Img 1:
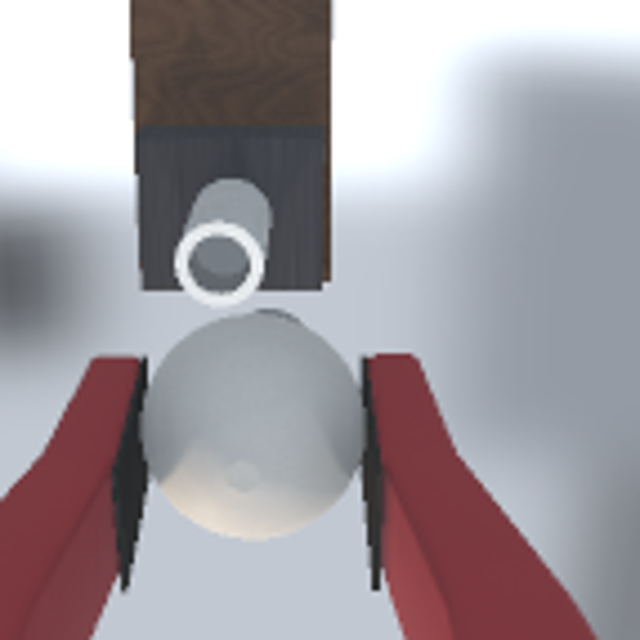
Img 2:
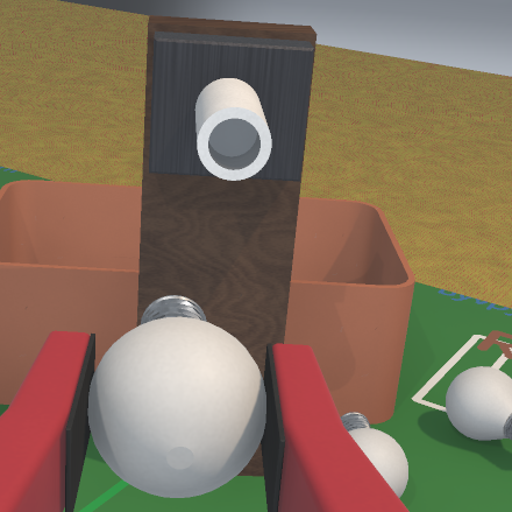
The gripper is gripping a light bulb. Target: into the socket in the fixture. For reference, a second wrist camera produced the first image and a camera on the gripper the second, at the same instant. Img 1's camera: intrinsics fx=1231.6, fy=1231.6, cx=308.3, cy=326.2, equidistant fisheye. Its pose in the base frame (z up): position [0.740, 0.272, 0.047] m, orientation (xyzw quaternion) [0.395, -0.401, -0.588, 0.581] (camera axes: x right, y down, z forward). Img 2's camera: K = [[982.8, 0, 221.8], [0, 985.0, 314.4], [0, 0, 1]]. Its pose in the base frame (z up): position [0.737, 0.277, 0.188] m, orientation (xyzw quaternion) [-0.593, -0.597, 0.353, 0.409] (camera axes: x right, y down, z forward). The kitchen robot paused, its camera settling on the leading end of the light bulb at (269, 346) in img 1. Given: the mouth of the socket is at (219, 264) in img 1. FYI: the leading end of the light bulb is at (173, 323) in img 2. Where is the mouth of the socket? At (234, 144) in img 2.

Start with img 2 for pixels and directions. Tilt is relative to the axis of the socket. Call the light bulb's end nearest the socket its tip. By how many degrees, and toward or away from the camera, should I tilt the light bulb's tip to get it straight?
2 degrees, away from the camera.

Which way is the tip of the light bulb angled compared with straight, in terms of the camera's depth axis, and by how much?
Toward the camera, 2°

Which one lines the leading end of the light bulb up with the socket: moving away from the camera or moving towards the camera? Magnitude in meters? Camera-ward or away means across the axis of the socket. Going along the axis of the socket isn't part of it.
0.011 m towards

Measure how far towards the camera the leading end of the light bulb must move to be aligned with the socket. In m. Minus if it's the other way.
0.011

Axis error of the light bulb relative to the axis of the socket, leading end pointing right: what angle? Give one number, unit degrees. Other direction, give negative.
-1

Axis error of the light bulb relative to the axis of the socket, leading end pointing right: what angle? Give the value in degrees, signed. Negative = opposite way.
-1

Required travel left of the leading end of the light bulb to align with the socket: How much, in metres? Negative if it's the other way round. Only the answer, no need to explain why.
-0.015

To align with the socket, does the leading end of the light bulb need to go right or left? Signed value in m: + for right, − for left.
0.015
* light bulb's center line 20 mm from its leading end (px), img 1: (258, 401)
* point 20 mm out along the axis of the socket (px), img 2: (238, 167)
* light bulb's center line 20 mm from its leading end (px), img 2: (176, 380)
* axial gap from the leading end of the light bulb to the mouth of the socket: 0.075 m
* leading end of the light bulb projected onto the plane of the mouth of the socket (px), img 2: (175, 193)
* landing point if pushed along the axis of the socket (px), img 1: (285, 202)
